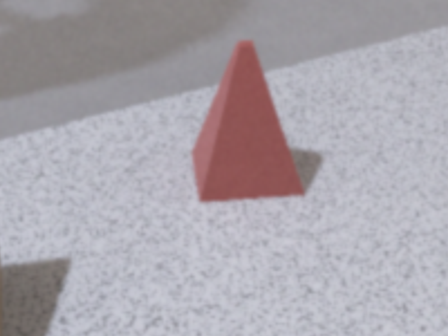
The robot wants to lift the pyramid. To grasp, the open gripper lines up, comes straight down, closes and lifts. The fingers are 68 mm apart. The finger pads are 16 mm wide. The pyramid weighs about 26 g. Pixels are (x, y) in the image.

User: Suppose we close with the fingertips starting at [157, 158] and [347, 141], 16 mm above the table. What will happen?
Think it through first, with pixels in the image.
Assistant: Way in: clear.
The fingers overlap it by 30 mm from their tips.
Width at the pads: 26 mm
Once gripped, the pads press on it about 20° from head-on.
Weight: about 26 g
Center of mass: [246, 137], 9 mm horizontally from the middle of where it's gripped
The pads can hold that.
Answer: It's held firmly, and lifts cleanly.
